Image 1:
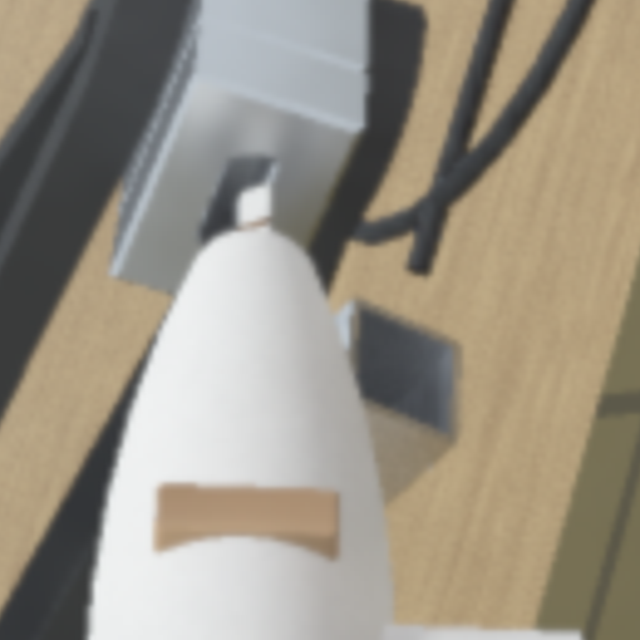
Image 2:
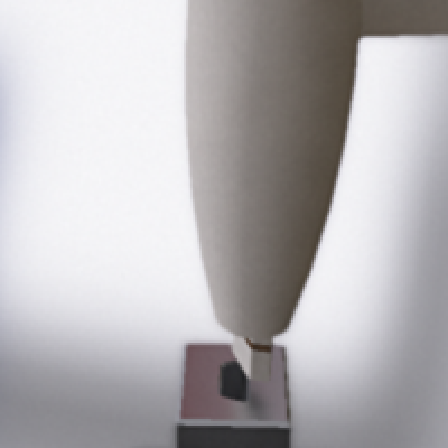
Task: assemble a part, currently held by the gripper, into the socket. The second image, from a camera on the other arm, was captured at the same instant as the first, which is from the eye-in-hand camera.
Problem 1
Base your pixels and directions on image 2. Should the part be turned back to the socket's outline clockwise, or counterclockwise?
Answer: clockwise
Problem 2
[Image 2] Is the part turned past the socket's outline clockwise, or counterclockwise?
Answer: counterclockwise
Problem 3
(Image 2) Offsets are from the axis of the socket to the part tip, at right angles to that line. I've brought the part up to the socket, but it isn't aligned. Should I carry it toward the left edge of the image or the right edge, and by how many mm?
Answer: The left edge, 1.4 mm
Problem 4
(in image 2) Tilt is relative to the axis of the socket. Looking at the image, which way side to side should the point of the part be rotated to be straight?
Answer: Right
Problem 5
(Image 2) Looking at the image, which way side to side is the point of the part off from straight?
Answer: Left
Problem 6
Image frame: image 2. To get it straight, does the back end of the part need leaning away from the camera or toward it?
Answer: Away from the camera
